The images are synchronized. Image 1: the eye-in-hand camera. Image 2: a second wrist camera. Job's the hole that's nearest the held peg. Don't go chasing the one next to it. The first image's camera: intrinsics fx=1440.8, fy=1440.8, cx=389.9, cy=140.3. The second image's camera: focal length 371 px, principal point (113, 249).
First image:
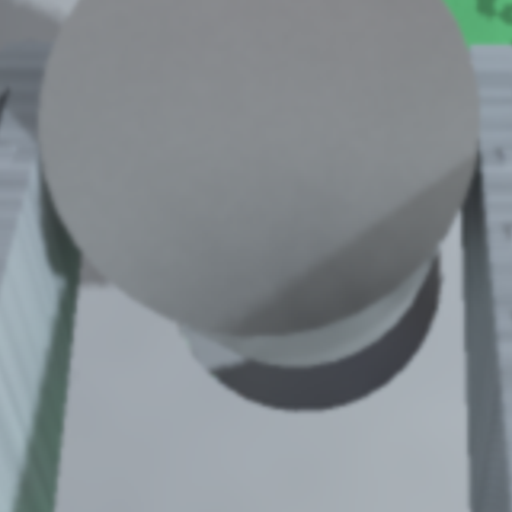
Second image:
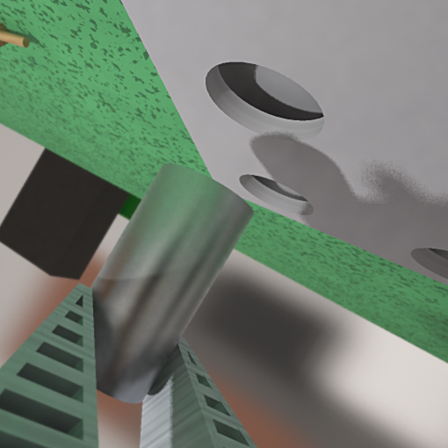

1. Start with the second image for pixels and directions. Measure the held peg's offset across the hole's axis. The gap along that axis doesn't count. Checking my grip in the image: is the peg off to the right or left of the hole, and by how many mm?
Left, 0.8 mm
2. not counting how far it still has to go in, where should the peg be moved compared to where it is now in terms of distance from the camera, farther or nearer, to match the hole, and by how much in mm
nearer, 1.8 mm
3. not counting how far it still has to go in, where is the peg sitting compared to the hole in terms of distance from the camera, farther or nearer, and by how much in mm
farther, 1.8 mm
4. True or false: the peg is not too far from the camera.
False
